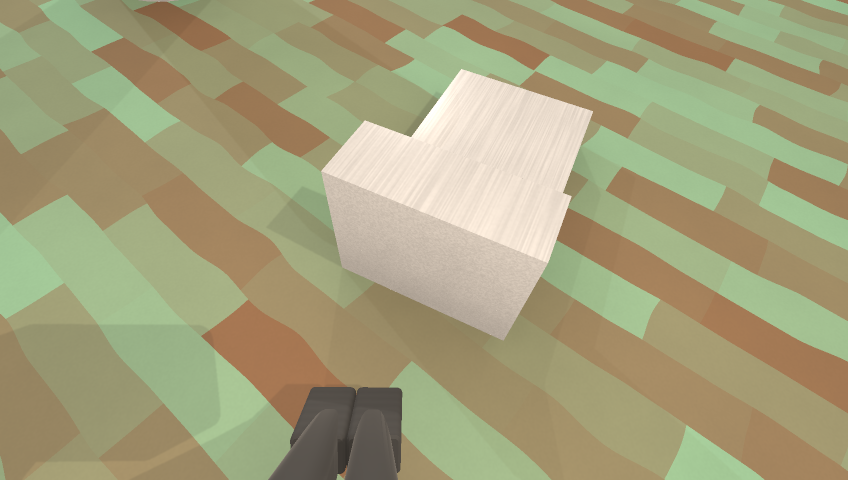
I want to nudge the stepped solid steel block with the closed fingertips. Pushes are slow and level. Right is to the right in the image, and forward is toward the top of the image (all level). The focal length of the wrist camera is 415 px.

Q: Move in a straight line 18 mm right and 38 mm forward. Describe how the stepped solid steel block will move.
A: It slides along with almost no turn.
